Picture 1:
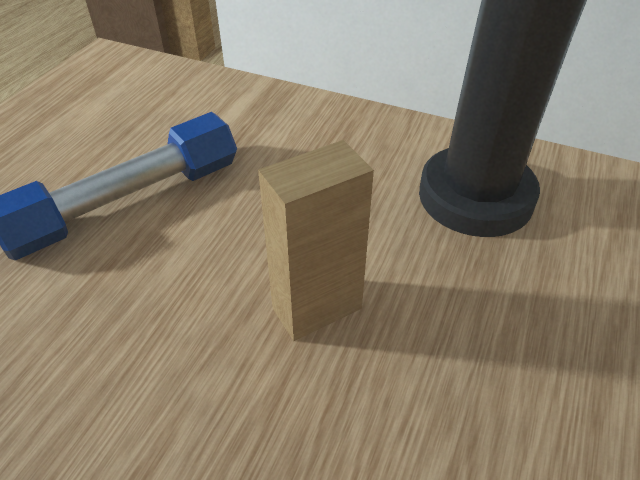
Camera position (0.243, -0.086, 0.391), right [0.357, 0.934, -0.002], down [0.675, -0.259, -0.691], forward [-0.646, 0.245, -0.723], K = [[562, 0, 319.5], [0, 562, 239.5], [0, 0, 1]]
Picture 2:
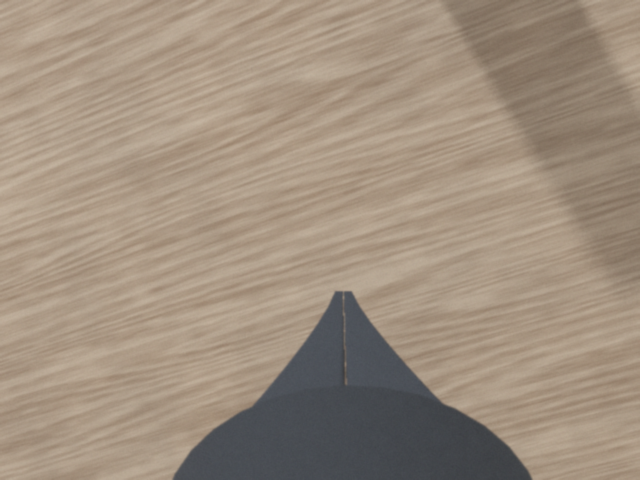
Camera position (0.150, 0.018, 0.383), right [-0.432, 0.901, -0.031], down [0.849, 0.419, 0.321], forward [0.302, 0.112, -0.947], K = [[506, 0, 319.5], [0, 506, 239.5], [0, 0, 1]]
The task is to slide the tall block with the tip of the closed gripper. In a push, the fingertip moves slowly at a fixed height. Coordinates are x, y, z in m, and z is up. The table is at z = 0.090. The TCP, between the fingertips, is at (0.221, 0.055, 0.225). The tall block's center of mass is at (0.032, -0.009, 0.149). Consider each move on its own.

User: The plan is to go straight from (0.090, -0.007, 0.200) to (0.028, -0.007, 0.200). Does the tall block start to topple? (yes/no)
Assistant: yes

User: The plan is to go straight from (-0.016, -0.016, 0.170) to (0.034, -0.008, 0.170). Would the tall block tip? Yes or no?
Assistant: Yes
